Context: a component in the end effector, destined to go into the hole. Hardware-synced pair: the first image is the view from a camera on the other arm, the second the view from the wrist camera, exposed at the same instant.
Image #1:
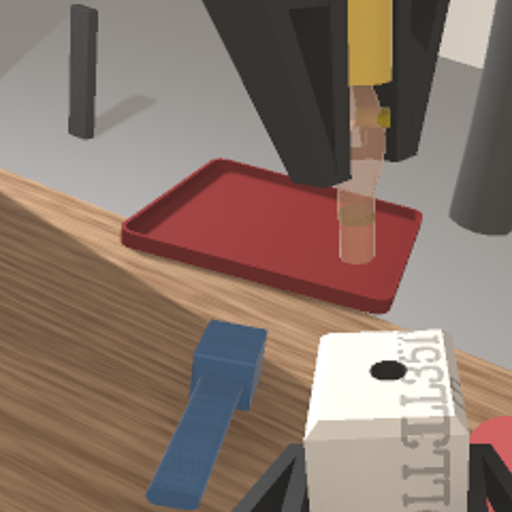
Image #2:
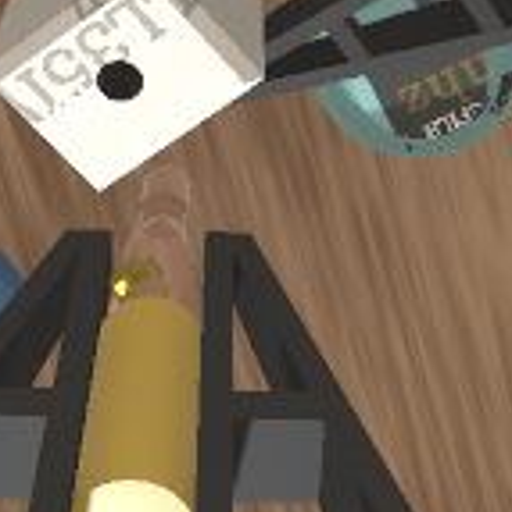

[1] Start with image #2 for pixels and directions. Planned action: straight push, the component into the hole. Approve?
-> Not yet. Tilt the component's tail end 2° away from the camera, pivoting on its tip. Move the component 6.0 mm left and 1.6 mm away from the camera. Then push it straight in.
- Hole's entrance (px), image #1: (388, 370)
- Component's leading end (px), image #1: (357, 256)
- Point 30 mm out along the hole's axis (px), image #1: (382, 157)
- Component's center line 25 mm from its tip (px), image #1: (354, 39)
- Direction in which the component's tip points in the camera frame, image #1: [-0.03, 0.92, 0.40]
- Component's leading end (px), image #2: (166, 182)
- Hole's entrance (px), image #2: (119, 81)
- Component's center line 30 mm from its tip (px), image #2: (141, 429)
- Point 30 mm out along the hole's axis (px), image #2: (87, 264)
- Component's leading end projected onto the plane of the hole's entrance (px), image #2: (176, 75)
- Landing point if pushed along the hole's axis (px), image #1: (363, 394)

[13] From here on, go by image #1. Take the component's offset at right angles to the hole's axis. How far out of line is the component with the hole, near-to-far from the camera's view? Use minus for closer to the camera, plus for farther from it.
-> -5.2 mm

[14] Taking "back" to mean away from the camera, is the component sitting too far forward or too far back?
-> too far forward

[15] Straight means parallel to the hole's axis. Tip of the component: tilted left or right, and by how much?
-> Left by 2°

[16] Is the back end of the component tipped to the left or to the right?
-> right
